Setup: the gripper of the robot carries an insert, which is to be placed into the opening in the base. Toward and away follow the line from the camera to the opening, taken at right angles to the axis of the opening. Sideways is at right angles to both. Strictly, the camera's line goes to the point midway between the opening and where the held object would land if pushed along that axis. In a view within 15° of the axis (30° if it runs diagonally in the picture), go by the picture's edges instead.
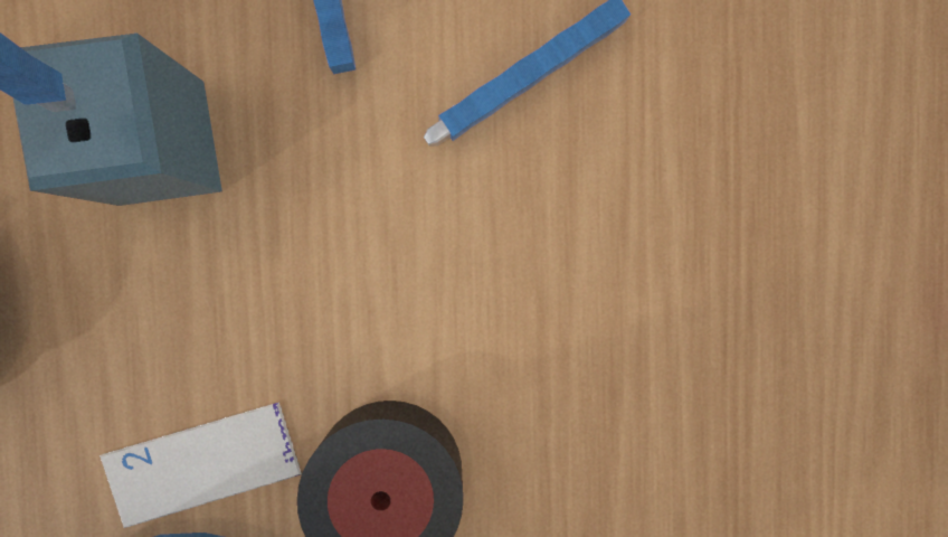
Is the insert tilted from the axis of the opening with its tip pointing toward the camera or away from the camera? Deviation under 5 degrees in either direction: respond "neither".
neither
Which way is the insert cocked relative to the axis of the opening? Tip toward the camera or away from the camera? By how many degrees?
away, 4 degrees
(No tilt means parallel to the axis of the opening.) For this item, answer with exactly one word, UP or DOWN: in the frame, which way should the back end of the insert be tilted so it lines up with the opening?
DOWN
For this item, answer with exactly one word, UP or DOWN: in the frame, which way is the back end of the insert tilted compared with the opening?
UP
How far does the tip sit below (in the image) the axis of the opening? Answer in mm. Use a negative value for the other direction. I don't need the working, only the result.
-4
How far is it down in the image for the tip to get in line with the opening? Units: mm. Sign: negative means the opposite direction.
4
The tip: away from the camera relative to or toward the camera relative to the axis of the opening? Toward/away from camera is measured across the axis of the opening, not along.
toward
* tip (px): (68, 103)
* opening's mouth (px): (78, 130)
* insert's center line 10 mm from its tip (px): (20, 75)
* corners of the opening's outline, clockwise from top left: (64, 120), (88, 117), (92, 140), (68, 143)
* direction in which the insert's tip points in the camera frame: [-0.15, 0.05, 0.99]
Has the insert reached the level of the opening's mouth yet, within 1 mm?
no
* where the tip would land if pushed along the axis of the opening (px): (96, 115)
